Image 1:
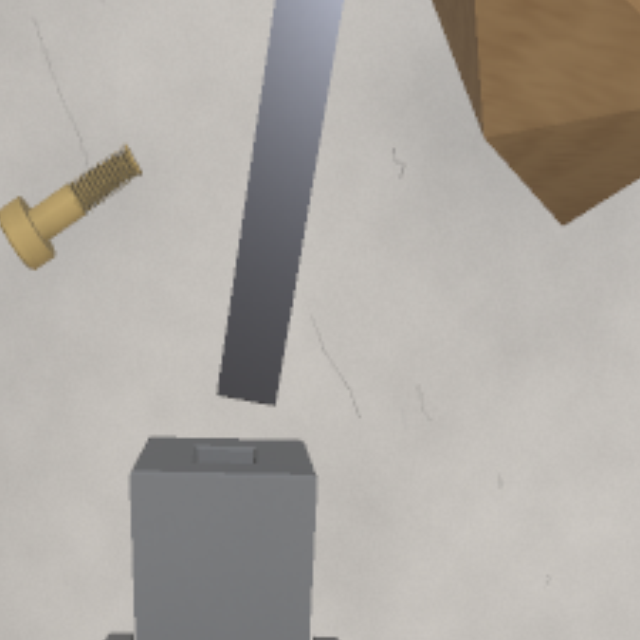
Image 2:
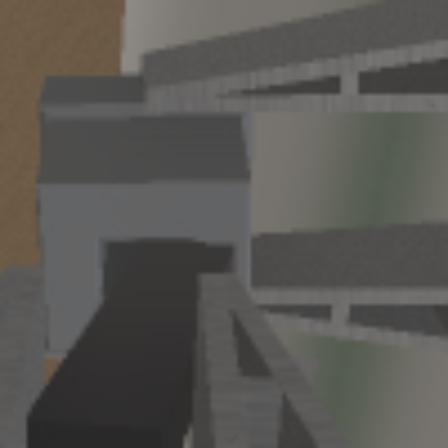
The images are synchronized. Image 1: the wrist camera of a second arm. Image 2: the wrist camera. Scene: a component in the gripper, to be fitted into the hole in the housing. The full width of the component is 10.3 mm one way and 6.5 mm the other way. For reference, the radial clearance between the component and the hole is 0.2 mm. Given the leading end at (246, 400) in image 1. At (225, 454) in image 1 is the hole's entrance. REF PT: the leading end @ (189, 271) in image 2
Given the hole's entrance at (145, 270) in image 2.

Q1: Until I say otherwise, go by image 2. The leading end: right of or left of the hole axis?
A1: Right
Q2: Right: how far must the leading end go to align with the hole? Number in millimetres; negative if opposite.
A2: -5.0
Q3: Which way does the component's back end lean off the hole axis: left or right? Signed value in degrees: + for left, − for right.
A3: 7
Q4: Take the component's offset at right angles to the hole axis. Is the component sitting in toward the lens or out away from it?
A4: in
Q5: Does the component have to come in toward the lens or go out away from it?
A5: out
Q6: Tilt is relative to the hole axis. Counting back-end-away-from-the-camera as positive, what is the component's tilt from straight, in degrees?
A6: -9 degrees
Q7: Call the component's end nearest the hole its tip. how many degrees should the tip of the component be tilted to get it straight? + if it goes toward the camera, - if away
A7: +9°
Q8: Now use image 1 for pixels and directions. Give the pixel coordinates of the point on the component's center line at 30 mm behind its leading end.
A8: (295, 94)
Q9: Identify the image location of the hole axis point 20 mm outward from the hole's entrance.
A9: (226, 268)
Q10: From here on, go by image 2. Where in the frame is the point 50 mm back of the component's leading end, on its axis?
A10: (120, 409)
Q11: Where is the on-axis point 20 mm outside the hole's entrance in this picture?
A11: (143, 340)
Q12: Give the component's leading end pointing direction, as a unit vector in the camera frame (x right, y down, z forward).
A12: [0.12, -0.36, 0.92]
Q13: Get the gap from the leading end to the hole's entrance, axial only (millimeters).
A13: 6.8 mm
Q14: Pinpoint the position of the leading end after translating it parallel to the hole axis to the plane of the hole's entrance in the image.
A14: (188, 249)
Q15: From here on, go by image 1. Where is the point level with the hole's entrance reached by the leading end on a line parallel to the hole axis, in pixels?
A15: (245, 462)
